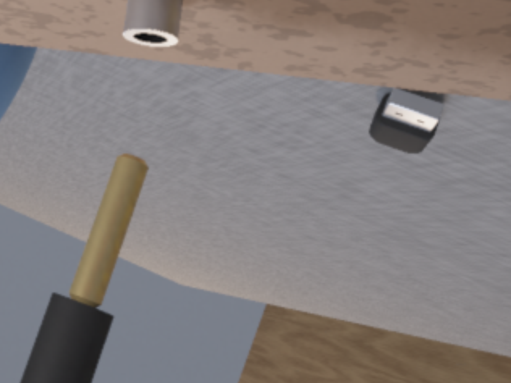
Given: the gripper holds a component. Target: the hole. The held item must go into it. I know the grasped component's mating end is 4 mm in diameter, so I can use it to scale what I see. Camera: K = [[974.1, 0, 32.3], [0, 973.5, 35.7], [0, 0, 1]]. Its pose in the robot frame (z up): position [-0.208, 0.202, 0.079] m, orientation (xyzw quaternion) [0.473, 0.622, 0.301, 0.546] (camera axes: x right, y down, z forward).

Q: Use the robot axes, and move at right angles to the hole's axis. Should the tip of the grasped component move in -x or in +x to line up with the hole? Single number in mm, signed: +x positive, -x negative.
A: 2.1
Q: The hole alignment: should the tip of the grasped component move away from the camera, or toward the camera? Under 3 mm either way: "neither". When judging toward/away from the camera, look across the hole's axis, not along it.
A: neither
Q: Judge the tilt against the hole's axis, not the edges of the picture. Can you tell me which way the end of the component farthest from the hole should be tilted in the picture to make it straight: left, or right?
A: Right
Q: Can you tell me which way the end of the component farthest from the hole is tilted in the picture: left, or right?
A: Left
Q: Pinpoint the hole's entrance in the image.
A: (150, 37)
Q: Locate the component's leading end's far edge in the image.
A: (134, 159)
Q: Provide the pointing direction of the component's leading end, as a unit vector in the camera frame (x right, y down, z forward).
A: [0.35, -0.90, 0.26]
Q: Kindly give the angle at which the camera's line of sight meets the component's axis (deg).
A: 79.7°
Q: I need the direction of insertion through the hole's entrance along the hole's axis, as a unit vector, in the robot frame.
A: [0.03, -0.25, -0.97]
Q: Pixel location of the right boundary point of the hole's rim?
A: (167, 40)
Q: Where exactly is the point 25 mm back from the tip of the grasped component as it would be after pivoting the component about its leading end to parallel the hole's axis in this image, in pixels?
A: (105, 376)
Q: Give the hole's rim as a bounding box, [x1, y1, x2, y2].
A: [132, 32, 167, 43]
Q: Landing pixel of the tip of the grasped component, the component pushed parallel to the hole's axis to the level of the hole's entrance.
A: (150, 32)
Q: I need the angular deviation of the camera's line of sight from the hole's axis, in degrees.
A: 73.1°
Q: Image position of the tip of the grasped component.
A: (134, 157)
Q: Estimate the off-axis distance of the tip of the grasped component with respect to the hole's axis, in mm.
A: 2.1 mm
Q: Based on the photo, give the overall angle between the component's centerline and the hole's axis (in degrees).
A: 11.6°
